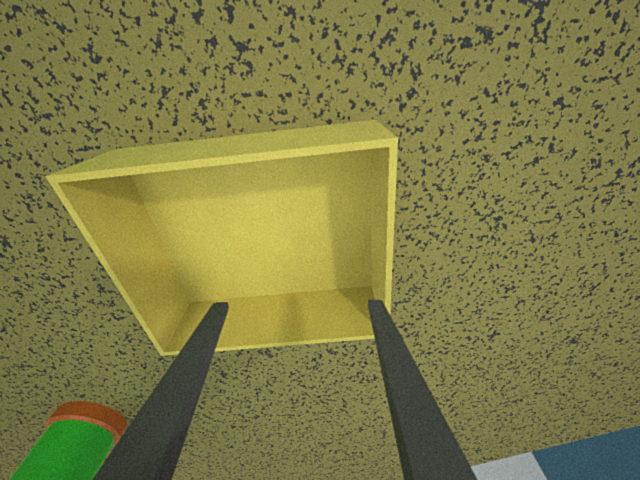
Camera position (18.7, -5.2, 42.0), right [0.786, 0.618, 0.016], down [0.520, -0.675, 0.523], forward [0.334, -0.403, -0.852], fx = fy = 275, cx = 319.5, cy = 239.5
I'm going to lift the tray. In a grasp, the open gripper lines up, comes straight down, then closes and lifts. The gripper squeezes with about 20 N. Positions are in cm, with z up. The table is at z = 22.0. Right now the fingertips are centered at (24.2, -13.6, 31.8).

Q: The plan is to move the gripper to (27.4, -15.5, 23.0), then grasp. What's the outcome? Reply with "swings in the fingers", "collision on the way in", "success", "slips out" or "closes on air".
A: collision on the way in

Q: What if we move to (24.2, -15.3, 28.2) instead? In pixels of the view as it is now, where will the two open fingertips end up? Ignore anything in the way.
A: (230, 279) and (341, 278)

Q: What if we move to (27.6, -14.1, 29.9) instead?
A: (283, 310) and (398, 309)
